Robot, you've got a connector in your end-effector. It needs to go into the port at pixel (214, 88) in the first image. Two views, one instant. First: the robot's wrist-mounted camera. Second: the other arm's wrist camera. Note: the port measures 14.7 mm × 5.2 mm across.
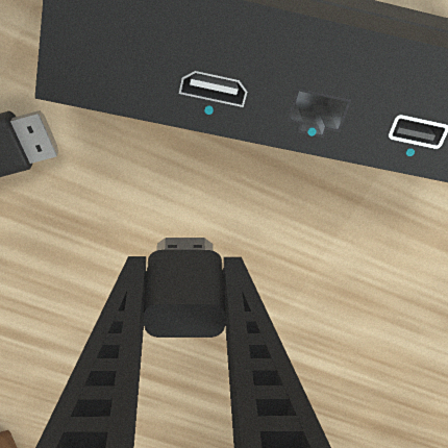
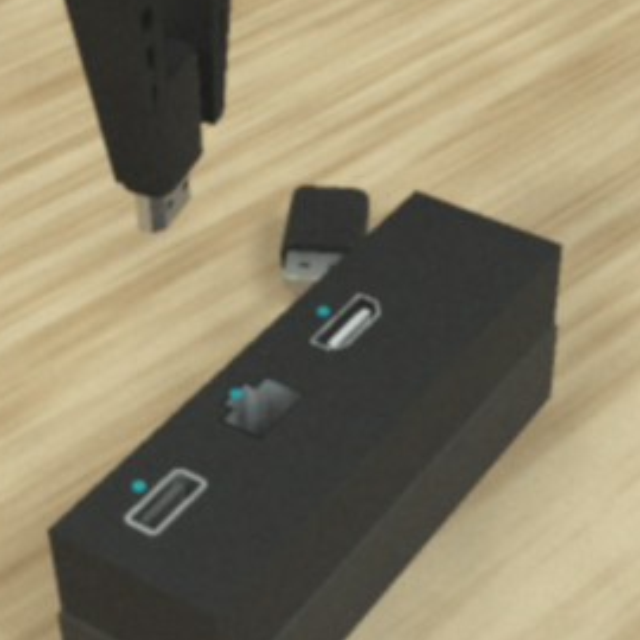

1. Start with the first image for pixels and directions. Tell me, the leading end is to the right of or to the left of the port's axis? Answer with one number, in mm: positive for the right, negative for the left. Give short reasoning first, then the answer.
Leading end at (185, 244), port at (214, 88)
Gap along the axis ≈ 9.3 mm
Pushed straight in, it lands at (185, 225)
Its miss has a component of 33.7 px to the left
Scale that way ≈ 4.02 px/mm
Offset = 33.7 / 4.02 = 8.4 mm
Answer: -8.4
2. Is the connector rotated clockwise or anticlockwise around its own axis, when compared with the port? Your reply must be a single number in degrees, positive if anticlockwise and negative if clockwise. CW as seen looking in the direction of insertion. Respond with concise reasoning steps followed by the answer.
Across its leading end, its midline runs from (157, 244) to (212, 244)
Matched to the port, that would run from (157, 239) to (212, 249)
So it's rolled about 12° anticlockwise
Answer: 12
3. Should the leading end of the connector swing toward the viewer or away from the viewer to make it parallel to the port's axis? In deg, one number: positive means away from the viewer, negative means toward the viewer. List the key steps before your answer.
If it were straight, the connector would be seen about 33° from end-on
It's seen about 33° from end-on
Its tail end leans 33 - 33 = 0°
Answer: 0
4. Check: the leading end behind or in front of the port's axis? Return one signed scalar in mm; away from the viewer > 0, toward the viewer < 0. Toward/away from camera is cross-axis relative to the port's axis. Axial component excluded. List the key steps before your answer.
The first image: leading end at (185, 244), port at (214, 88)
The second image: leading end at (167, 212), port at (349, 323)
Let g be the gap along the axis, d the offset away from the first image's camera, and s the offset to the right in the first image
s ≈ -8.4 mm
In the first image it looks 37.2 mm out along the axis: 0.33 g + 0.94 d + 0.08 s = 37.2
In the second image it looks 19.9 mm out along the axis: 0.77 g + 0.21 d - 0.6 s = 19.9
Solving: g = 9.2 mm, d = 37.1 mm
Answer: 37.1
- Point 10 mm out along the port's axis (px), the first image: (215, 103)
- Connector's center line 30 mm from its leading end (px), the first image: (184, 320)
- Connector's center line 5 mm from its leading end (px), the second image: (165, 189)
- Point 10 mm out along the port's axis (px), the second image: (349, 277)
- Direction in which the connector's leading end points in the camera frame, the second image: [0.00, 0.75, 0.66]
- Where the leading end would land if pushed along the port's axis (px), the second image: (171, 253)
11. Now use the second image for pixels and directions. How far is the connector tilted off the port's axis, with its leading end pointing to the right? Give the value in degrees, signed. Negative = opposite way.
0
